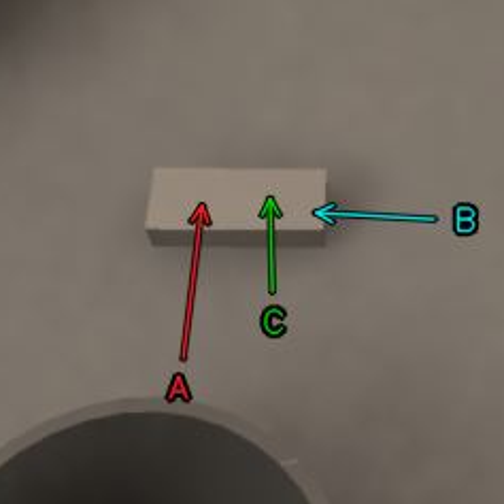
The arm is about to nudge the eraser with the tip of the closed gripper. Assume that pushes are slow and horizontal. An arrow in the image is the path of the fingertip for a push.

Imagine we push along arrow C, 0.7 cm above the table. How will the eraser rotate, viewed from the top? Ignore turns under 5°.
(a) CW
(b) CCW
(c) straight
b
